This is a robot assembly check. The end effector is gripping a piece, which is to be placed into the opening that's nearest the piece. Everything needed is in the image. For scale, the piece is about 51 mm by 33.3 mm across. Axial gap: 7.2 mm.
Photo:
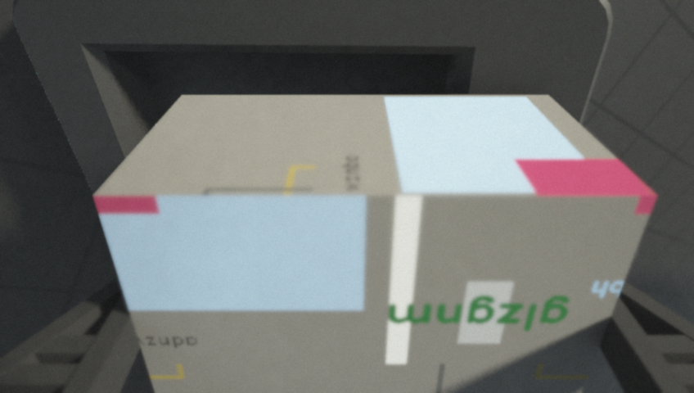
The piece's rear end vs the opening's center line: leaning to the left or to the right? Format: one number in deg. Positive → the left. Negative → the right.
-3

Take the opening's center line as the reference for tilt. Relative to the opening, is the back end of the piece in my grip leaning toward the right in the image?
Yes

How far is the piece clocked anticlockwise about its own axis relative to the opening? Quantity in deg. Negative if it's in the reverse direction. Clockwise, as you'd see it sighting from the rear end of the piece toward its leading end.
-1

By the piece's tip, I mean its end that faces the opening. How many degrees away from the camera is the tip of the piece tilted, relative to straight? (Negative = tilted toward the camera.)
10°

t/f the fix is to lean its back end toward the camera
false

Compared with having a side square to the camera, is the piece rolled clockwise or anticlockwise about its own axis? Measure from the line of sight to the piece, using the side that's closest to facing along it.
Clockwise

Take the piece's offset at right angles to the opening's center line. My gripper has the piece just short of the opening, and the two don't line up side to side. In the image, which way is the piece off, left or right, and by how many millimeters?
Right, 13.5 mm

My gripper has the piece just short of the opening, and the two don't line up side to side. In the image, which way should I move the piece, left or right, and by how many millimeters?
Left, 13.5 mm

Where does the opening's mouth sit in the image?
(285, 158)

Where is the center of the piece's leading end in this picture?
(363, 197)

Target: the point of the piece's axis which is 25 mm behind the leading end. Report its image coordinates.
(369, 312)

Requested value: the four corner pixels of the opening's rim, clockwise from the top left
(97, 56), (459, 60), (436, 240), (162, 229)

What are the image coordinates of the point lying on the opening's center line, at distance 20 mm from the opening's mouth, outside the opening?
(258, 243)

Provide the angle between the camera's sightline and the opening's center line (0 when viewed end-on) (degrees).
37 deg

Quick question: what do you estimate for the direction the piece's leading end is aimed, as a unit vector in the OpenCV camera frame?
[0.00, -0.51, 0.86]

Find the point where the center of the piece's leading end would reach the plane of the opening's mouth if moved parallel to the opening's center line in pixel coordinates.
(365, 170)
